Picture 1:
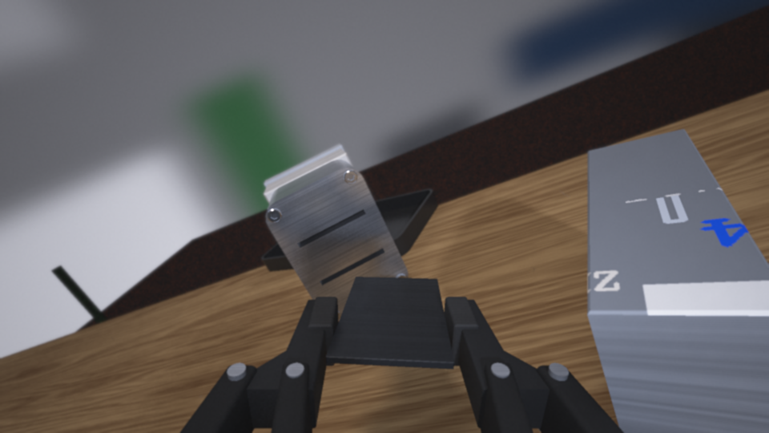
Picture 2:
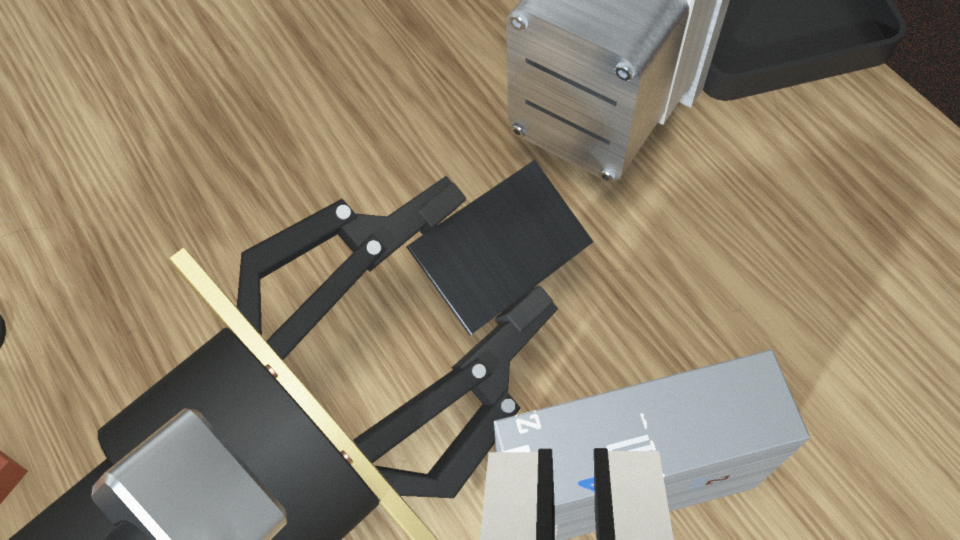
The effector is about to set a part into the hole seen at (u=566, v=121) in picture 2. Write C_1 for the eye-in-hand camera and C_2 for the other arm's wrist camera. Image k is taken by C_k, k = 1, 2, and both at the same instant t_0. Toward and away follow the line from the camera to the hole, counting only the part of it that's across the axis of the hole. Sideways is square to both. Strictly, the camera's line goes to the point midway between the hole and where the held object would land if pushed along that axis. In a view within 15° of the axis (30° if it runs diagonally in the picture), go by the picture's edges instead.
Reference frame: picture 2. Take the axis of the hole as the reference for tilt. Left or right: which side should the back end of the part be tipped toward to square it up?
Right
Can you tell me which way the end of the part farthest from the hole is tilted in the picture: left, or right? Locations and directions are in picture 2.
Left
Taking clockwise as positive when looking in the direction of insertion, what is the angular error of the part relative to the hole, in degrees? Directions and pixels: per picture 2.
24°
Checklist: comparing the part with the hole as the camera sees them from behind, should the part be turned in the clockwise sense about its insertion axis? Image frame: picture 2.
No
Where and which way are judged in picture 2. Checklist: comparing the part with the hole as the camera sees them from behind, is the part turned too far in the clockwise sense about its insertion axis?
Yes
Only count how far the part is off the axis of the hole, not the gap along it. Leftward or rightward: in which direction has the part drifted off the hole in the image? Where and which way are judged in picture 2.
Rightward
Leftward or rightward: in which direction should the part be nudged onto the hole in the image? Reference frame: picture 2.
Leftward
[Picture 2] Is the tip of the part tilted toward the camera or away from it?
away
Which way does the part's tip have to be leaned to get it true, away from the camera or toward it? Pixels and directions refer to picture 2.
Toward
